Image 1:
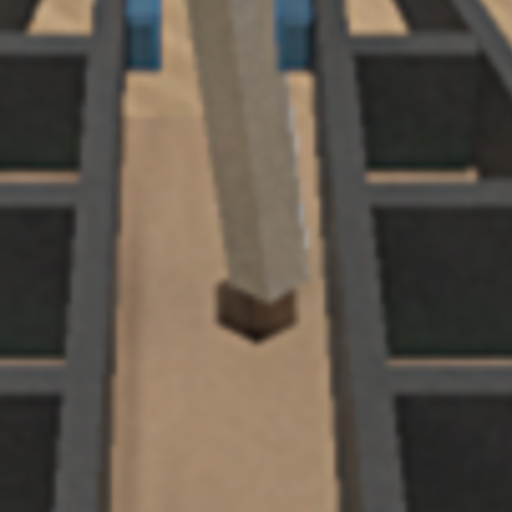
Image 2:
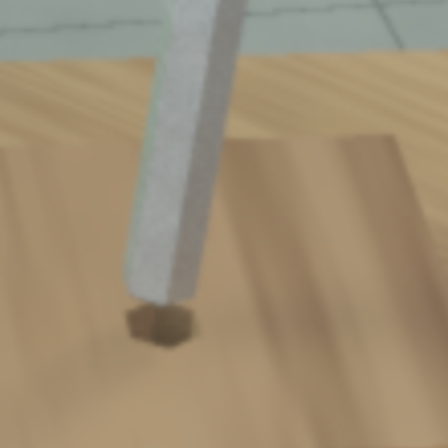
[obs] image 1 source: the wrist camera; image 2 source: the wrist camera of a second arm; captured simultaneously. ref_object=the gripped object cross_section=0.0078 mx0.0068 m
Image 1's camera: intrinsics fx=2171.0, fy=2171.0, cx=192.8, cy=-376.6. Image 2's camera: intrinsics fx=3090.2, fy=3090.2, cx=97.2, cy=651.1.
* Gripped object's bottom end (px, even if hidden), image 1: [268, 264]
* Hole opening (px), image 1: [256, 304]
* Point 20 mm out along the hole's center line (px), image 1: [260, 153]
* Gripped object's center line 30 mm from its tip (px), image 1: [242, 59]
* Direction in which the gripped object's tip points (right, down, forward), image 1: [0.09, 0.73, 0.68]
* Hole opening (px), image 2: [162, 323]
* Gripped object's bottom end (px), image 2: [157, 289]
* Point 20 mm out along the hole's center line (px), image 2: [179, 157]
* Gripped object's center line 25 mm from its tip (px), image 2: [196, 60]
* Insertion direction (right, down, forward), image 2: [-0.06, 0.73, 0.68]
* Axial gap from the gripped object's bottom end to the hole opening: 4.8 mm
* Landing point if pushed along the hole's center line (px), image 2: [153, 327]
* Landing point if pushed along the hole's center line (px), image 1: [267, 298]
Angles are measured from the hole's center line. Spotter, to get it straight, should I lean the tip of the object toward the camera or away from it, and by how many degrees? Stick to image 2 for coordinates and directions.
Away from the camera, 8°
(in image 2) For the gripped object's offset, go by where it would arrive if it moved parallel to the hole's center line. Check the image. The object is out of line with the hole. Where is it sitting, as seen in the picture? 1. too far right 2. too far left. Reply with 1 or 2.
2
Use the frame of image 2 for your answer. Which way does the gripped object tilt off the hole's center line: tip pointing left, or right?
Left
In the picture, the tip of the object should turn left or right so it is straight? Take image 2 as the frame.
right
